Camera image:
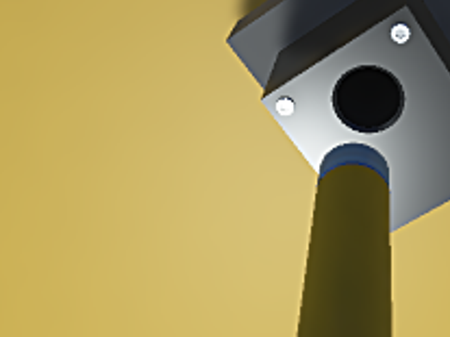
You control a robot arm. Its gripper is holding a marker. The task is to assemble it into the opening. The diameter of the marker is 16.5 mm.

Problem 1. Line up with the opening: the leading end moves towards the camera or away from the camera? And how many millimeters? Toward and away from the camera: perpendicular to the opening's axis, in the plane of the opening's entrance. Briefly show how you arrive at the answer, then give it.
Leading end at [354, 171], opening at [368, 100]
Gap along the axis ≈ 56.9 mm
Pushed straight in, it lands at [361, 83]
Its miss has a component of 15.6 px towards the camera
Scale that way ≈ 3.12 px/mm
Offset = 15.6 / 3.12 = 5.0 mm
Answer: 5.0 mm away

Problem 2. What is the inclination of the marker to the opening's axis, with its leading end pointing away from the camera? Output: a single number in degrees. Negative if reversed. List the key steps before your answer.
Leading end at [354, 171]
50 mm back along its center line: [346, 313]
If it were straight, that would be at [343, 302]
The difference has a component of 11.8 px away from the camera
At about 4.44 px/mm, that's 11.8 / 4.44 = 2.7 mm
Its tail end leans asin(2.7 / 50) = 3° that way, so its leading end points towards the camera
Answer: -3

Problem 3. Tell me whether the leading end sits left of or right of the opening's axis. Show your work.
Leading end at [354, 171], opening at [368, 100]
Gap along the axis ≈ 56.9 mm
Pushed straight in, it lands at [361, 83]
Its miss has a component of 8.2 px left
Scale that way ≈ 3.31 px/mm
Offset = 8.2 / 3.31 = 2.5 mm
Answer: left
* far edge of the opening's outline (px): [366, 129]
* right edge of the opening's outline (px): [400, 102]
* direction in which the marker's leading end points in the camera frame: [0.01, -0.56, 0.83]
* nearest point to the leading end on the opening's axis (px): [363, 191]
